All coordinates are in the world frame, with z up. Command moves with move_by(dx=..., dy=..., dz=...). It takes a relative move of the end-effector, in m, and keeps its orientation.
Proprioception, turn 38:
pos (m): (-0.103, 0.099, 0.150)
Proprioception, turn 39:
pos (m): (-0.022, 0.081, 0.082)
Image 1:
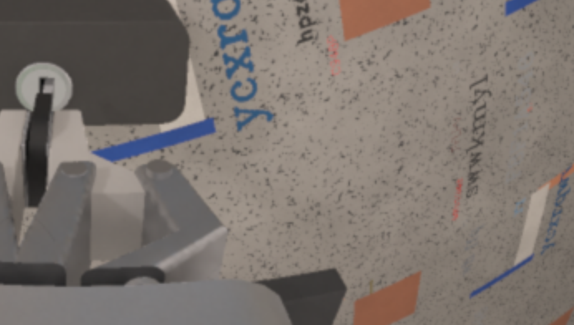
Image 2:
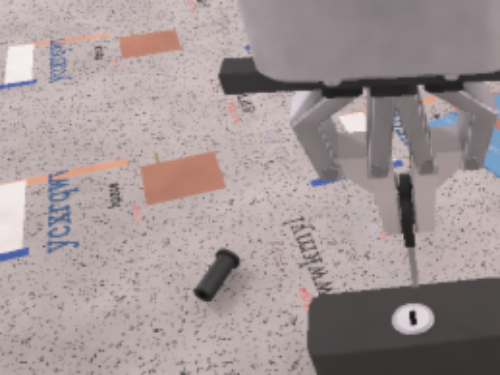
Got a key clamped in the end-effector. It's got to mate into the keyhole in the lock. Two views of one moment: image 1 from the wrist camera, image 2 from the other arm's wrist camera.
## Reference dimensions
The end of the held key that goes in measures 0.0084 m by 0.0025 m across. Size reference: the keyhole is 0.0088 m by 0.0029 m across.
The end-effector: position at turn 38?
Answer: (-0.103, 0.099, 0.150)
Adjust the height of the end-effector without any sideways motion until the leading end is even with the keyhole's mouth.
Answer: move_by(dx=0.000, dy=0.000, dz=-0.012)
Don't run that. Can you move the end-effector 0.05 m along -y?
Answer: move_by(dx=0.000, dy=-0.050, dz=0.000)
